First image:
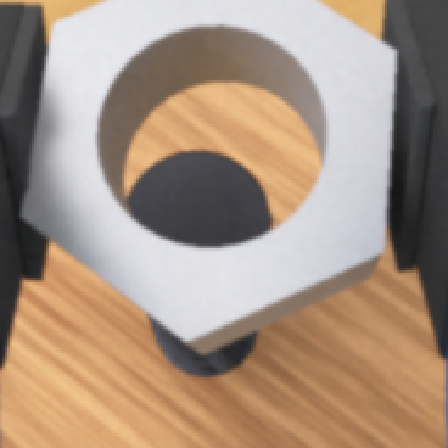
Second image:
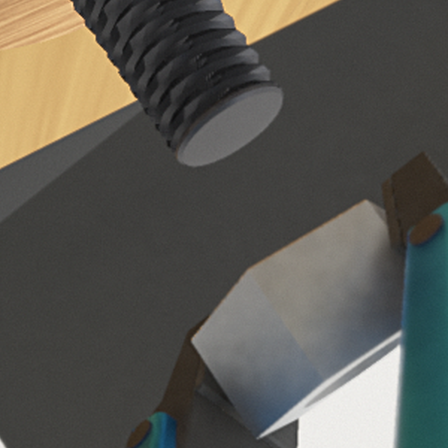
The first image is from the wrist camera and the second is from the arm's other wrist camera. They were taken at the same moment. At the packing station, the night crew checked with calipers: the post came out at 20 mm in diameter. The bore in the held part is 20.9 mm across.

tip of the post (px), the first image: [196, 218]
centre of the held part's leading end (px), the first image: [222, 176]
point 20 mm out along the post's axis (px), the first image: [191, 164]
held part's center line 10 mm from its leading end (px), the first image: [216, 152]
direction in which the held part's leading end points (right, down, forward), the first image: [0.06, 0.30, 0.95]
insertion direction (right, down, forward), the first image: [0.00, 0.40, 0.92]
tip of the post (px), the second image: [233, 130]
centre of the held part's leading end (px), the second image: [297, 274]
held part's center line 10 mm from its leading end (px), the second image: [335, 328]
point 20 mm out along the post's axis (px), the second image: [306, 237]
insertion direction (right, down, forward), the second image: [-0.56, -0.83, 0.05]
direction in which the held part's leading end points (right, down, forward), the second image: [-0.57, -0.80, 0.16]
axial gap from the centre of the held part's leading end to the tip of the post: 24.1 mm
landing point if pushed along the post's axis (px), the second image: [208, 143]
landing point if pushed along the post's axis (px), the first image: [223, 239]

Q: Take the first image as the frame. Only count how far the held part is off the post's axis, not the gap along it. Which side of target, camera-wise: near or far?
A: Near.

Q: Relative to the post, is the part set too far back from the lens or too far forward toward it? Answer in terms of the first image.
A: Too far forward toward the lens, 3.0 mm.

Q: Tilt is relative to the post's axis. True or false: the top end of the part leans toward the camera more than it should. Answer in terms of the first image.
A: True

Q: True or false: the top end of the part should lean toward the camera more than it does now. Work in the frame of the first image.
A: False

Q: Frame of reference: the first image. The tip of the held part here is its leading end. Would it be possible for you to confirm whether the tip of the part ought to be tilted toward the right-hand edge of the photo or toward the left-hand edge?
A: It ought to be tilted toward the left-hand edge.

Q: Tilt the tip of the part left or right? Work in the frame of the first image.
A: Left
